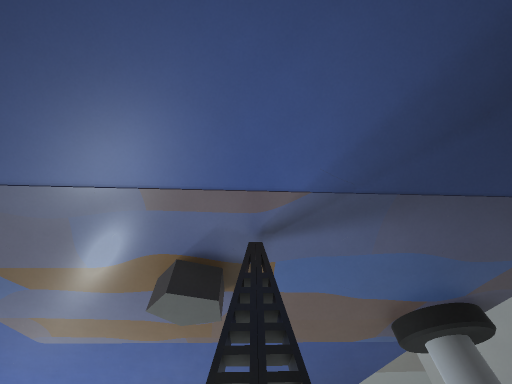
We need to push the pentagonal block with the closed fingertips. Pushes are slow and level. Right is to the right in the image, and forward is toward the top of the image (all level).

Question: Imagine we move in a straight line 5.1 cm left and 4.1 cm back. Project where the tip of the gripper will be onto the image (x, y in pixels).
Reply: (188, 279)

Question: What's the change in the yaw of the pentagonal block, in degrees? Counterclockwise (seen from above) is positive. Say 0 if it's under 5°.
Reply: 21

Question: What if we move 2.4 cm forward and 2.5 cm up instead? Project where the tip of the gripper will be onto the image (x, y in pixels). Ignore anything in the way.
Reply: (256, 256)

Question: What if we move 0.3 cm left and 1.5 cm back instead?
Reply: (251, 258)
